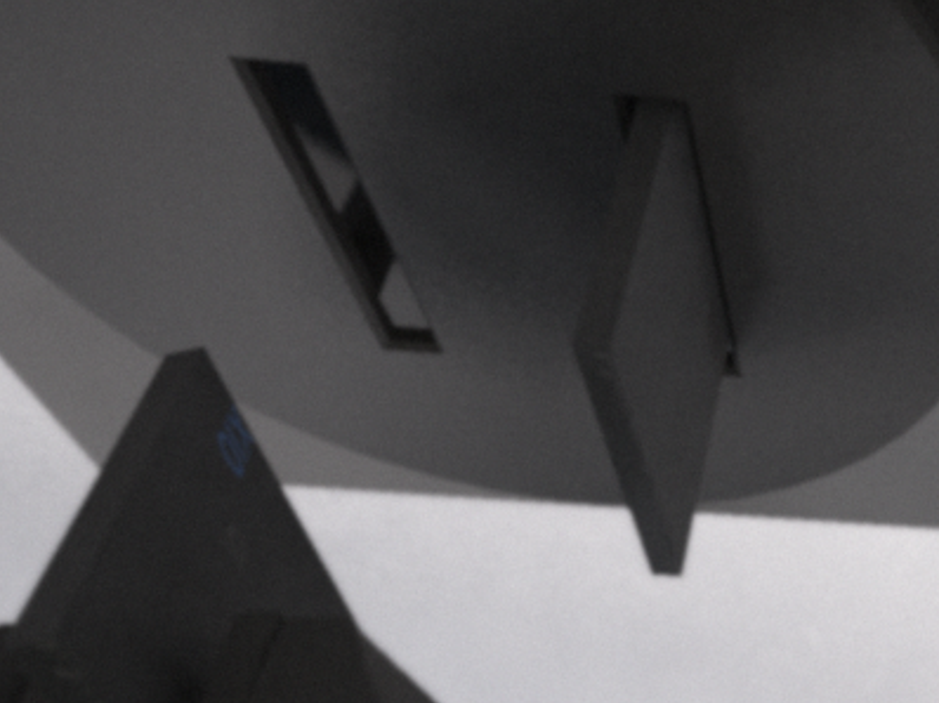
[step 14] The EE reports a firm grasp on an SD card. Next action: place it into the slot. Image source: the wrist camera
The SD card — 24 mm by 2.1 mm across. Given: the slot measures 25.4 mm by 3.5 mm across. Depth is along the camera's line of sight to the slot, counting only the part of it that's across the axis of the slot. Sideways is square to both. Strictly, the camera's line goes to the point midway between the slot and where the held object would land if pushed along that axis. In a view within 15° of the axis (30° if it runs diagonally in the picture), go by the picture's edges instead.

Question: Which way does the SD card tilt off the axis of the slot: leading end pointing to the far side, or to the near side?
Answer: Far side

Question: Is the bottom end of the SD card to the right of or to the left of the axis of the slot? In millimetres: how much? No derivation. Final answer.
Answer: 2.5 mm right

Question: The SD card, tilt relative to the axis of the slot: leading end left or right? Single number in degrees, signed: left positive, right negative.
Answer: 1

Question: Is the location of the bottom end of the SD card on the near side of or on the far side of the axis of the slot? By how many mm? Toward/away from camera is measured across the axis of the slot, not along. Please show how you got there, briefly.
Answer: Leading end at (281, 518), slot at (349, 223)
Gap along the axis ≈ 19.8 mm
Pushed straight in, it lands at (367, 290)
Its miss has a component of 55.0 px to the far side
Scale that way ≈ 8.82 px/mm
Offset = 55.0 / 8.82 = 6.2 mm
Final answer: 6.2 mm to the far side

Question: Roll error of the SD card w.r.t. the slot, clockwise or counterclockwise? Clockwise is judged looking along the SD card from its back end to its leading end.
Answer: Counterclockwise

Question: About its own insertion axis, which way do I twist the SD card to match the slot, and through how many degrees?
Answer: Clockwise, through 9 degrees.

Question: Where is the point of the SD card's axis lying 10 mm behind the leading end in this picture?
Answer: (255, 598)

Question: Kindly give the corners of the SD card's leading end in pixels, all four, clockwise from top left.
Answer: (166, 353), (204, 344), (378, 658), (346, 667)

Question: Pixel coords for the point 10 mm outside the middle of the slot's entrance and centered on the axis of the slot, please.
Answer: (304, 335)

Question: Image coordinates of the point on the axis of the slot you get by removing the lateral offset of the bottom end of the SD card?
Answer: (254, 458)
